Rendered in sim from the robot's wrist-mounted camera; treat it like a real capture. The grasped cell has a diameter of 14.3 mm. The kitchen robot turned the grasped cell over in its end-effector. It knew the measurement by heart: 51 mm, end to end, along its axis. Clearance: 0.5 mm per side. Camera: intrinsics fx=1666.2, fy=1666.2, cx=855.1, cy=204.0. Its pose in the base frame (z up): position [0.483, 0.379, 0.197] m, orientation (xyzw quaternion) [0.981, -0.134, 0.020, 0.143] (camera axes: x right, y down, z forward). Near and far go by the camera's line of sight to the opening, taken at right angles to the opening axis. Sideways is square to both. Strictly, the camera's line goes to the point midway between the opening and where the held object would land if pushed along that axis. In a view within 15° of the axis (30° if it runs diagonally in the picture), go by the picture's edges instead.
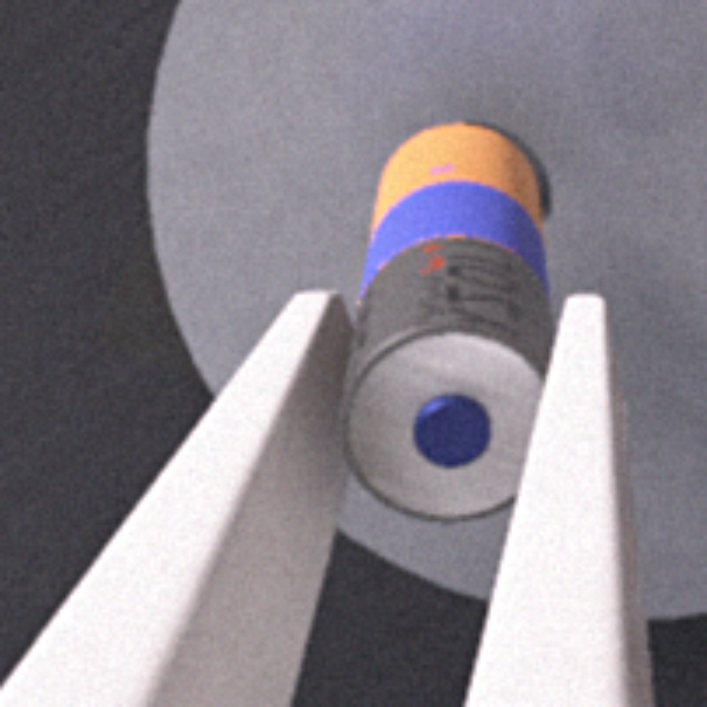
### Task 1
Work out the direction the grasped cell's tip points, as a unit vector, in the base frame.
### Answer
[-0.12, 0.07, -0.99]
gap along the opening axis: 10.8 mm

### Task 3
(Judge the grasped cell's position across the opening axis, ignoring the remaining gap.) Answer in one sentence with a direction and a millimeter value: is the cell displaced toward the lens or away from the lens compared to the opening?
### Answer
It is displaced 2.7 mm toward the lens.

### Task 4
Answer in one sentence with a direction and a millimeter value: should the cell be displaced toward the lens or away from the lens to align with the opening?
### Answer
It should be displaced 2.7 mm away from the lens.

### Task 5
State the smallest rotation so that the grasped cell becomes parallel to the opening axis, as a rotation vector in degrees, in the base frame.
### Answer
[-4, -7, 0]

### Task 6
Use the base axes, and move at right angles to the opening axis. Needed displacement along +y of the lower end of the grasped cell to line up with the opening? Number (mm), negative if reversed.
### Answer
-2.8
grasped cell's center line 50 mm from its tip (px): (452, 426)
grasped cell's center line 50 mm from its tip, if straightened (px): (342, 409)

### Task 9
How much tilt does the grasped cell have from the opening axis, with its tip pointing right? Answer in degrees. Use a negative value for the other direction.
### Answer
-8

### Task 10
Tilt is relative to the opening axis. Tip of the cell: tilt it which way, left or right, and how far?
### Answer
8° to the right
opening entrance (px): (474, 197)

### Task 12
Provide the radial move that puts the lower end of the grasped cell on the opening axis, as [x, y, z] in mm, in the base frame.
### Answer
[-1.1, -2.8, 0.0]
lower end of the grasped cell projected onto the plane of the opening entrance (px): (476, 168)
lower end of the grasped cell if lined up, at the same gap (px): (458, 228)
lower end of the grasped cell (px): (459, 198)
